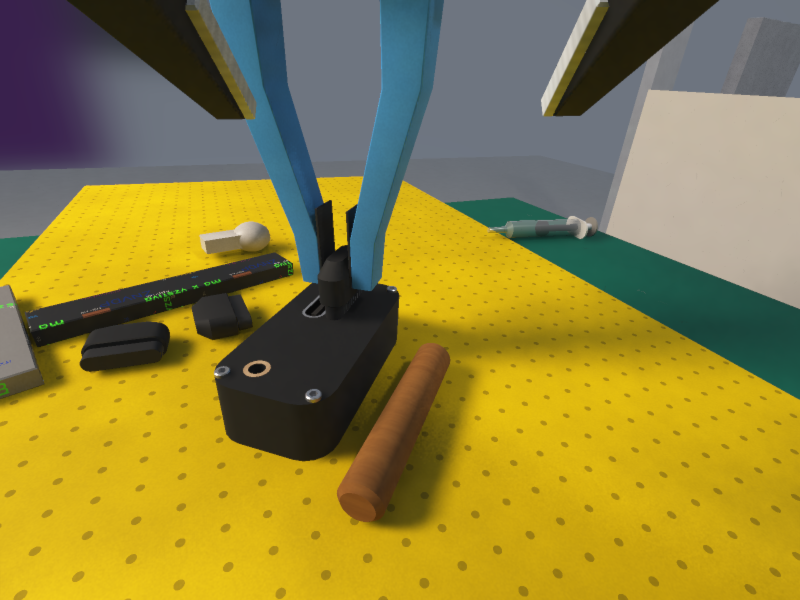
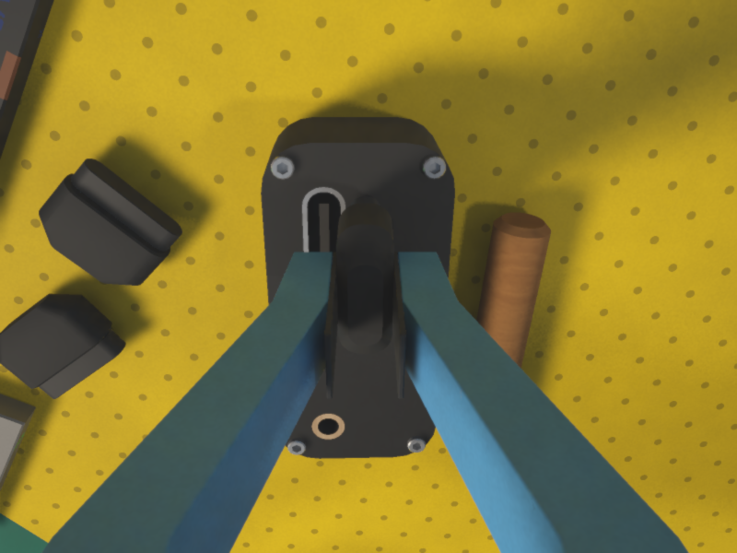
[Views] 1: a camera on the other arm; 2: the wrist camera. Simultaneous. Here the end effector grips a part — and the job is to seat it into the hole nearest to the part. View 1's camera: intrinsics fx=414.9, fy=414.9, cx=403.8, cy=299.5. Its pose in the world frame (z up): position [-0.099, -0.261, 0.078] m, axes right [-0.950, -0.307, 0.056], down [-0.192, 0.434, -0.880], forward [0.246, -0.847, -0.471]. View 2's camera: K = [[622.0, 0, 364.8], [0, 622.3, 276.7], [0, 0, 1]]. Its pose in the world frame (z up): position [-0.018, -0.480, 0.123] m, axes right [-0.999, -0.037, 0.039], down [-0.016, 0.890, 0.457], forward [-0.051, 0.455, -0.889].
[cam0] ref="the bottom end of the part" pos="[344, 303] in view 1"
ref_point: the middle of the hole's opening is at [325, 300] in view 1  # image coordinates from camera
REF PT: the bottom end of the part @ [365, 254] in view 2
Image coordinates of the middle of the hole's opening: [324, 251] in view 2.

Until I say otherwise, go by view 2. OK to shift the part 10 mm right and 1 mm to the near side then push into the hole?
Not yet. That move goes the wrong way. Tilt the part's rear end 2° right, pivoting on its leading end. Shift the part 10 mm left and 1 mm to the near side. Then push it straight in.
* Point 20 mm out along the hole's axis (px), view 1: [324, 261]
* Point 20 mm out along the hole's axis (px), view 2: [323, 290]
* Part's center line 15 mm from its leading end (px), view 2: [365, 283]
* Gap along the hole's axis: 0 mm
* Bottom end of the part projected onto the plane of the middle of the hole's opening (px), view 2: [365, 253]
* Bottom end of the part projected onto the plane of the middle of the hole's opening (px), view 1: [344, 304]
